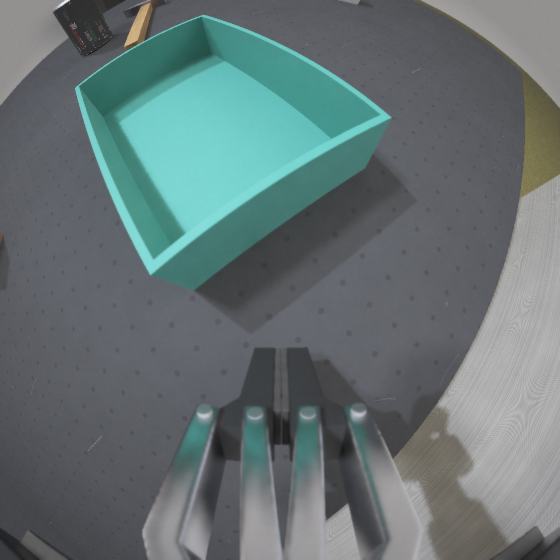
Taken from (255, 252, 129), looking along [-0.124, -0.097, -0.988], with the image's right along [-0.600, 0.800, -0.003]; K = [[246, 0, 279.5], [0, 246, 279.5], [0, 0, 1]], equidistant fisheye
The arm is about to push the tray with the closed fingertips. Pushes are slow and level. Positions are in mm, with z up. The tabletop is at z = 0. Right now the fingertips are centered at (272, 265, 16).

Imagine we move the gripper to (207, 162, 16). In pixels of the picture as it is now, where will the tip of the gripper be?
(205, 154)

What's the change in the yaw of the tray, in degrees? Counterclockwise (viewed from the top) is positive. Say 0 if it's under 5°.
0
